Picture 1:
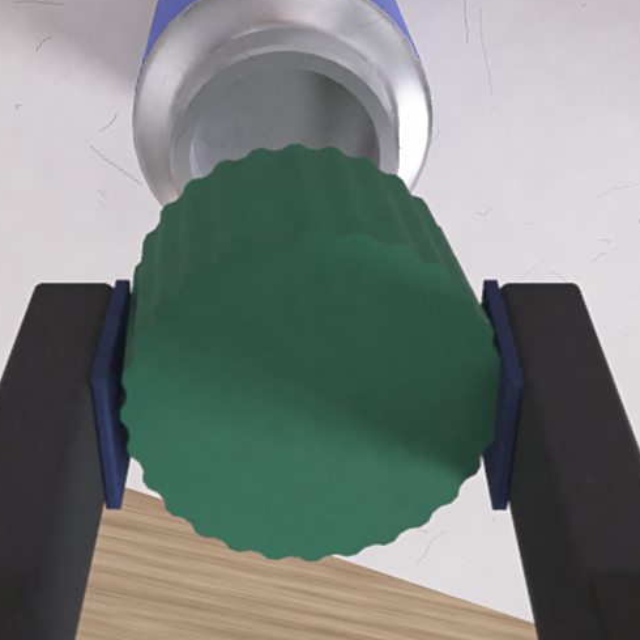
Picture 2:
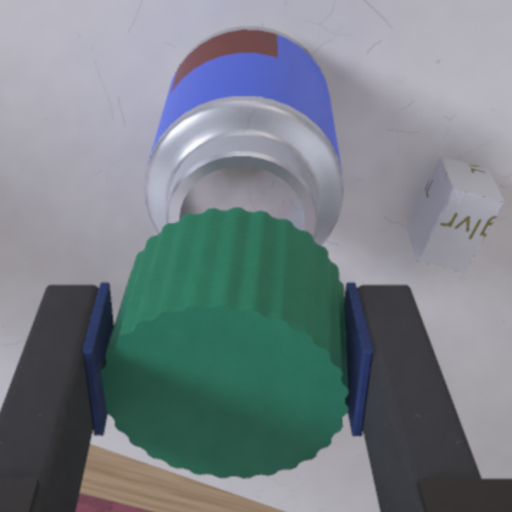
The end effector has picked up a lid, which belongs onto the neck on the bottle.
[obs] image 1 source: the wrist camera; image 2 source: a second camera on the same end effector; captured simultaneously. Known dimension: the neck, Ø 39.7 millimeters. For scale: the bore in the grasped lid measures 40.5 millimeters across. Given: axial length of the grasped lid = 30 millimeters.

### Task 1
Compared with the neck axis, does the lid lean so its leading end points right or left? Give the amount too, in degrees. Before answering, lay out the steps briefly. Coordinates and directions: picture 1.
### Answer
Leading end at (294, 299)
20 mm back along its center line: (307, 367)
If it were straight, that would be at (300, 375)
The difference has a component of 7.7 px right
At about 7.83 px/mm, that's 7.7 / 7.83 = 1.0 mm
Its rear end leans asin(1.0 / 20) = 3° that way, so its leading end points left
=> left, 3°
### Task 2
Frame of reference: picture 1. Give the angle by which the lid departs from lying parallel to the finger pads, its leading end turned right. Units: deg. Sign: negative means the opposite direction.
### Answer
-5
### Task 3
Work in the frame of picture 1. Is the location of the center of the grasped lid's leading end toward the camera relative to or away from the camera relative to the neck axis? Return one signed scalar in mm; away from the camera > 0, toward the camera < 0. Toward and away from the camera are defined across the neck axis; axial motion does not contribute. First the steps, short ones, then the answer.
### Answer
Picture 1: leading end at (294, 299), neck at (285, 160)
Picture 2: leading end at (235, 298), neck at (241, 223)
Let g be the gap along the axis, d the offset away from picture 1's camera, and s the offset to the right in picture 1
s ≈ -0.1 mm
In picture 1 it looks 19.6 mm out along the axis: 0.38 g + 0.92 d = 19.6
In picture 2 it looks 16.0 mm out along the axis: 0.51 g - 0.86 d + 0.08 s = 16.0
Solving: g = 39.7 mm, d = 4.9 mm
=> 4.9
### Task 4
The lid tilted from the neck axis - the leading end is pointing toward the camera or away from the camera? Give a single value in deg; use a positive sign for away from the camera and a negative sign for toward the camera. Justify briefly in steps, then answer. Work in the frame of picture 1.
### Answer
If it were straight, the lid would be seen about 29° from end-on
It's seen about 26° from end-on
Its rear end leans 29 - 26 = 3° toward the camera, so its leading end points away from the camera
=> 3
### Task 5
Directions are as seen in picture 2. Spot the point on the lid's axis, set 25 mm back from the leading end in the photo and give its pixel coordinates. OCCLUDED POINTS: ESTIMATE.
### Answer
(224, 382)
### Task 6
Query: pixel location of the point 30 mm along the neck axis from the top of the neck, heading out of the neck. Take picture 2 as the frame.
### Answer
(237, 290)
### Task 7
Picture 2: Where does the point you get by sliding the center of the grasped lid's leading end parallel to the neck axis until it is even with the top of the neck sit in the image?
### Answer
(241, 207)
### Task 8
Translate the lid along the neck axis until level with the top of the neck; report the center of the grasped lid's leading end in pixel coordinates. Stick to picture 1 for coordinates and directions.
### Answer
(286, 186)
